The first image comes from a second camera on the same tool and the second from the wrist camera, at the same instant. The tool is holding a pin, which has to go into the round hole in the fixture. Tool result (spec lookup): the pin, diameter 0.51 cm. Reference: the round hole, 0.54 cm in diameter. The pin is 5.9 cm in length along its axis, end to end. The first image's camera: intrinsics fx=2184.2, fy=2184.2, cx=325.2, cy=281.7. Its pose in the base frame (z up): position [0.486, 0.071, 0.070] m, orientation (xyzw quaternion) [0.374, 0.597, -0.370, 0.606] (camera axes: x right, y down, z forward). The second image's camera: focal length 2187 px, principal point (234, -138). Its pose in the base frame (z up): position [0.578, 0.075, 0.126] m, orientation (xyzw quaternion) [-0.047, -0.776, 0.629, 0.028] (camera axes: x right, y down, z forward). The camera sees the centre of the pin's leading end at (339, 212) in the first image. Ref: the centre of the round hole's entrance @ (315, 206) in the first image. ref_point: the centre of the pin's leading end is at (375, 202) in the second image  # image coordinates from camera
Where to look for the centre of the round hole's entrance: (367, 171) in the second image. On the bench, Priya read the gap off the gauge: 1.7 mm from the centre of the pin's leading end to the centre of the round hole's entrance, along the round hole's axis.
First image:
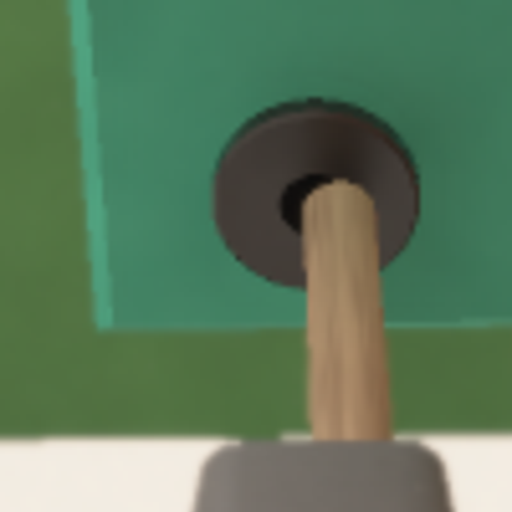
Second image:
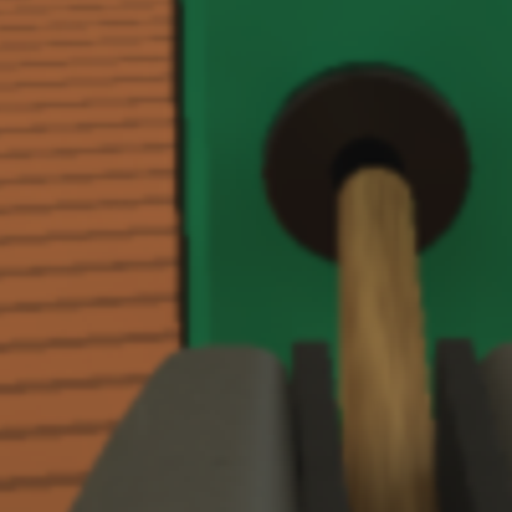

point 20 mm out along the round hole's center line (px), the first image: (314, 361)
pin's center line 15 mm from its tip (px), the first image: (346, 336)
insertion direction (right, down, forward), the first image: [0.00, -0.53, 0.85]
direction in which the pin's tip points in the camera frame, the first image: [-0.03, -0.58, 0.82]
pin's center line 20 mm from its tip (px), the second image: (381, 325)
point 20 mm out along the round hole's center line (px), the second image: (389, 281)
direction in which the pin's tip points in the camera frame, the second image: [0.04, -0.23, 0.97]
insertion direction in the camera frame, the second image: [-0.01, -0.21, 0.98]
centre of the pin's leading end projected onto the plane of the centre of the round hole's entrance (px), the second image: (373, 194)
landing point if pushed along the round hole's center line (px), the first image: (339, 200)

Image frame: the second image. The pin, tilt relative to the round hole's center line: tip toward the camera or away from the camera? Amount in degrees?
1° toward
